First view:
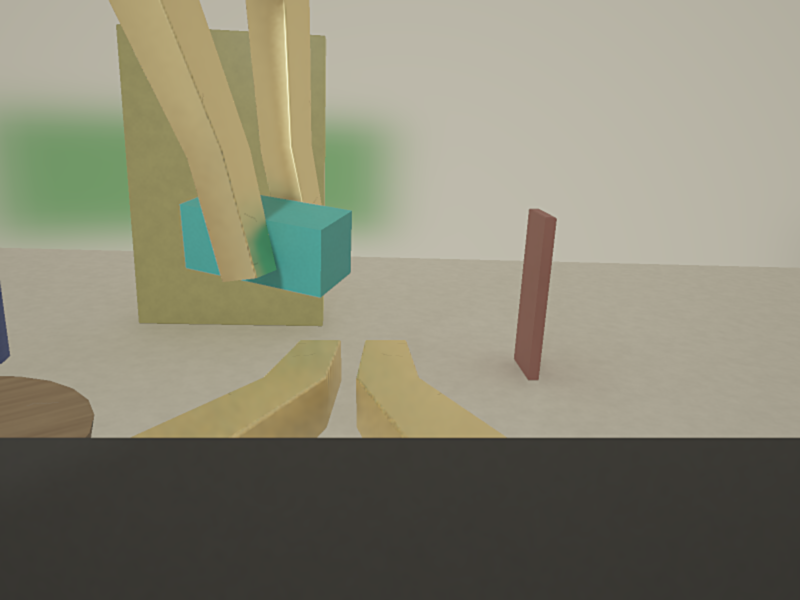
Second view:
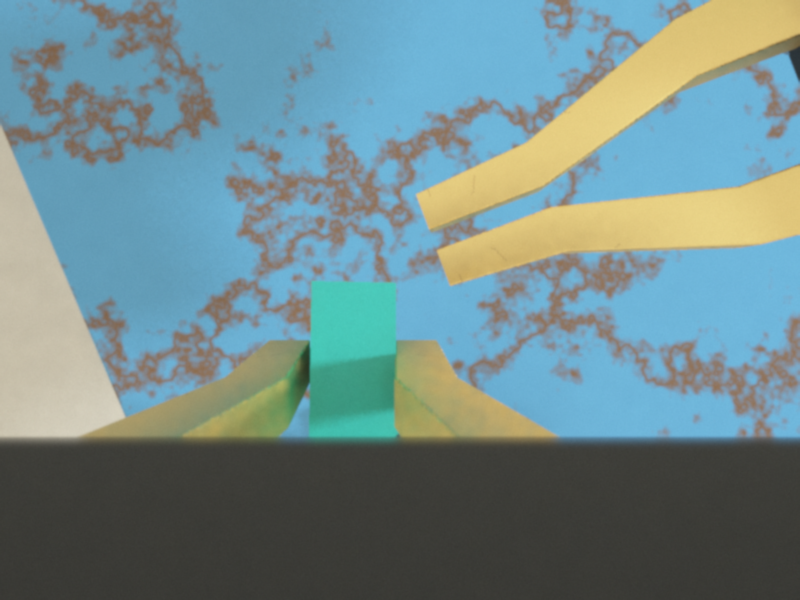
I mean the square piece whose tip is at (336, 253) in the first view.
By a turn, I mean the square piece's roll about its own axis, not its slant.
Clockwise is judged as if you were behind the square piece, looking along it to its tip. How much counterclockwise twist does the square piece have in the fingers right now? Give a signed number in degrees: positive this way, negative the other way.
-8.1
